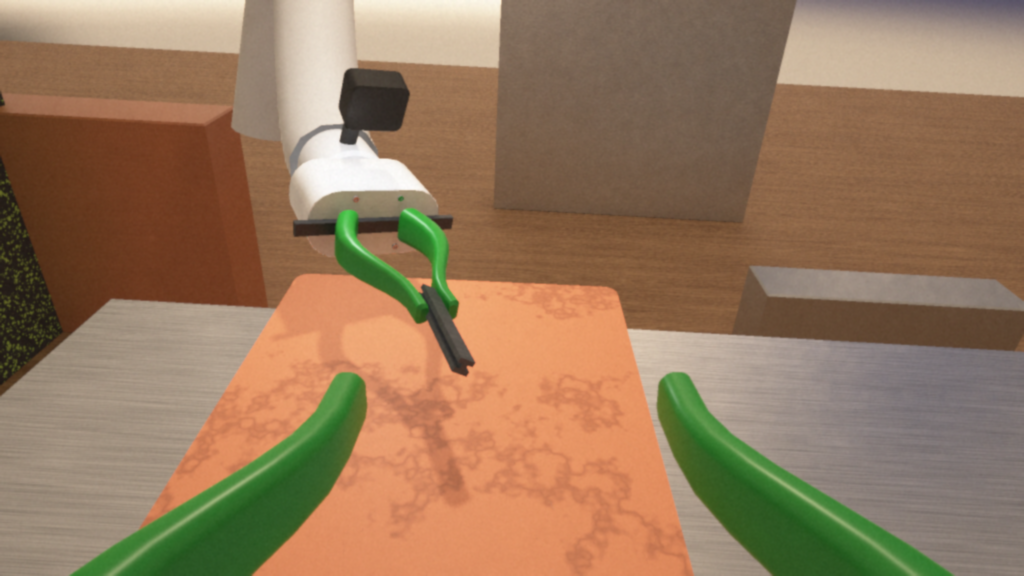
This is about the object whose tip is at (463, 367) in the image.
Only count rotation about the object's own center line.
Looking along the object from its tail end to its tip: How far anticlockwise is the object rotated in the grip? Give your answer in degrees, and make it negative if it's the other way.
26

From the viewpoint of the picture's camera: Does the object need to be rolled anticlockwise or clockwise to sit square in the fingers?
anticlockwise
